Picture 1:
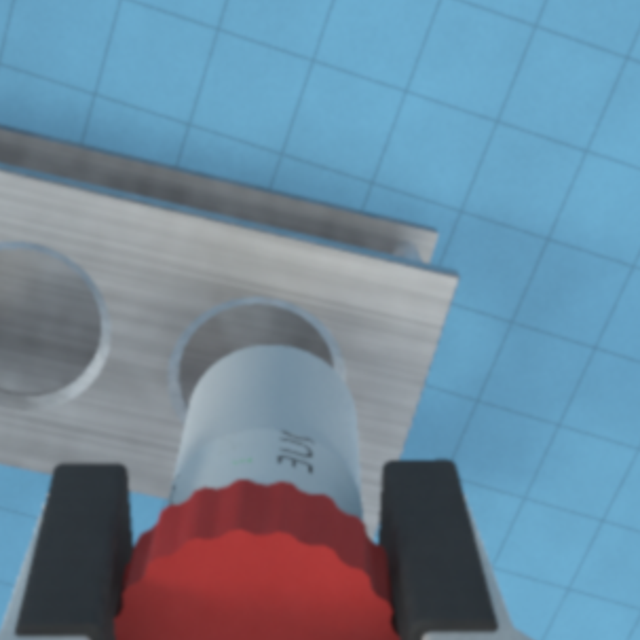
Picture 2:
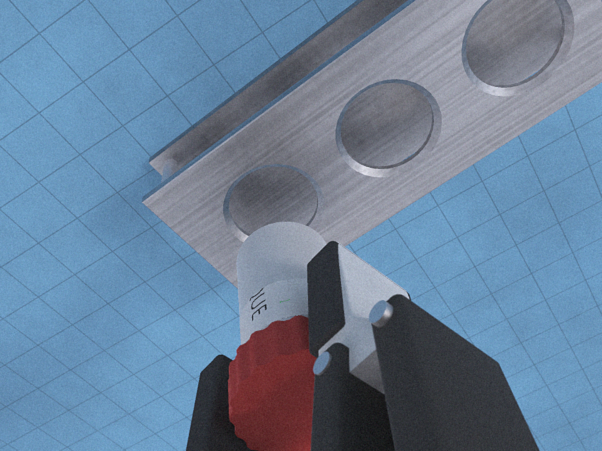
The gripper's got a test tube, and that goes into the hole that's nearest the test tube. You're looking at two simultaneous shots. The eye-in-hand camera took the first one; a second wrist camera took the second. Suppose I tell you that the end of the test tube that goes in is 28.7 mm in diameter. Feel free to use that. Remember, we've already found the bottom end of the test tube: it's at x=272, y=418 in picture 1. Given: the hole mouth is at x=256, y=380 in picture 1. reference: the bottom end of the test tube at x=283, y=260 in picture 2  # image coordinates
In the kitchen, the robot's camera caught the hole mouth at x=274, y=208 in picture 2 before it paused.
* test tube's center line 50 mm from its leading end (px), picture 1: x=258, y=599
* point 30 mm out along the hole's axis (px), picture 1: x=257, y=456
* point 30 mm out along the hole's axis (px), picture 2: x=282, y=264
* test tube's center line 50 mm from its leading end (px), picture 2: x=302, y=375
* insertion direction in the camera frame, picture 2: [-0.11, -0.57, 0.82]
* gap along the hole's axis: 22.8 mm
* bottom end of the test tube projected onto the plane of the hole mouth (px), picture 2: x=277, y=218
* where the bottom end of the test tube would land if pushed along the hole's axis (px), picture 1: x=270, y=364
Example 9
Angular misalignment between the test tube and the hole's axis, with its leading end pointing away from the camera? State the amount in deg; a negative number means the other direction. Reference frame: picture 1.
-2
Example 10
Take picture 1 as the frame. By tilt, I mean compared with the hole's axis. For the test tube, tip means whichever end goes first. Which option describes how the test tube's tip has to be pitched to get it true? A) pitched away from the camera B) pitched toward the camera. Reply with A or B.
A
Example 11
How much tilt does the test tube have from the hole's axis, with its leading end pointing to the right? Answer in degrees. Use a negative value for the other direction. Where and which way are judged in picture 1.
3
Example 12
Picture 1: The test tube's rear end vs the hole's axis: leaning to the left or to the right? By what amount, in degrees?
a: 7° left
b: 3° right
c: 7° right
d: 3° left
d
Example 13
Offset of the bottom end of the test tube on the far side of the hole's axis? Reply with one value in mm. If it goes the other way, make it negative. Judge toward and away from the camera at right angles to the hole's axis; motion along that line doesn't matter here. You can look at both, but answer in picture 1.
-3.3
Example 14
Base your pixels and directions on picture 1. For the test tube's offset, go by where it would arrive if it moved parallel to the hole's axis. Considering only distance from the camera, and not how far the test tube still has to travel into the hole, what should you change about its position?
Move it farther from the camera
